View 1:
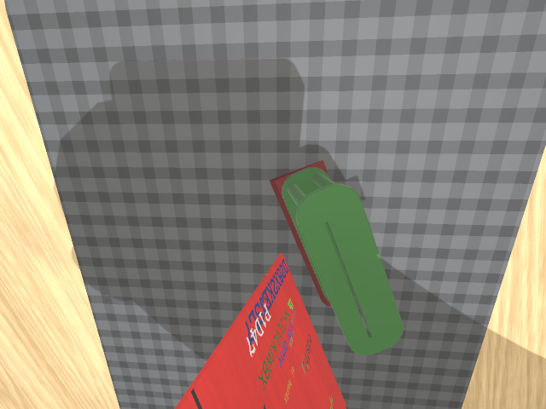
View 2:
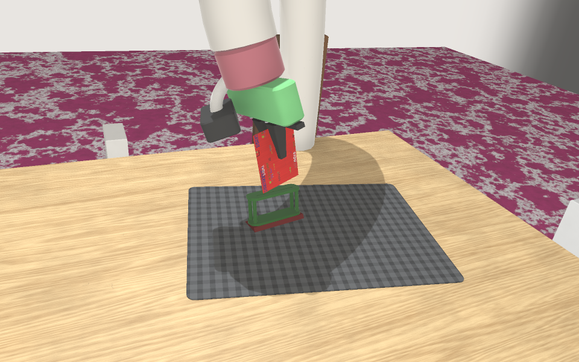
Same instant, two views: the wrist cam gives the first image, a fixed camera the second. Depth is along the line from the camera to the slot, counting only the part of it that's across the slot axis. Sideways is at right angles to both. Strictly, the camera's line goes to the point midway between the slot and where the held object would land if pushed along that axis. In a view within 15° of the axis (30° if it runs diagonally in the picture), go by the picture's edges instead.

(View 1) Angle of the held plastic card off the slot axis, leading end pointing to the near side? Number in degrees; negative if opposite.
-16
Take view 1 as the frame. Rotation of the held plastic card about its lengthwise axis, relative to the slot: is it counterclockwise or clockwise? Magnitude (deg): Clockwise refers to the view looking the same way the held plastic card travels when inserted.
Counterclockwise, 1°
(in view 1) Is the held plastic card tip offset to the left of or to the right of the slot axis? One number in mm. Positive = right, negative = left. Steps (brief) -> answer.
Leading end at (313, 329), slot at (349, 283)
Gap along the axis ≈ 15.6 mm
Pushed straight in, it lands at (303, 300)
Its miss has a component of 49.3 px left
Scale that way ≈ 2.66 px/mm
Offset = 49.3 / 2.66 = 18.5 mm
Final answer: -18.5
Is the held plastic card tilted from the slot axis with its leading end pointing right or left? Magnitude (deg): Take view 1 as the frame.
Right, 15°
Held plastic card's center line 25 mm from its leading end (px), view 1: (302, 388)
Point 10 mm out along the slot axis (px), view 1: (360, 299)
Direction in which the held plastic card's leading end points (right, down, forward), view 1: [0.24, -0.14, 0.96]
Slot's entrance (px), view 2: (274, 191)
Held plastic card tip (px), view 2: (281, 183)
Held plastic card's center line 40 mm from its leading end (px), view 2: (277, 158)
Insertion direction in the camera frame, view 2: [0.03, 0.95, 0.32]
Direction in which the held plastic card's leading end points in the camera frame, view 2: [0.10, 0.76, 0.64]
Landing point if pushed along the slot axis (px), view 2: (281, 195)
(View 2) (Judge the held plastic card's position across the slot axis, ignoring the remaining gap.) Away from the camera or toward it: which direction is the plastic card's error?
Toward the camera.
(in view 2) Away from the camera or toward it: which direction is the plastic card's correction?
Away from the camera.
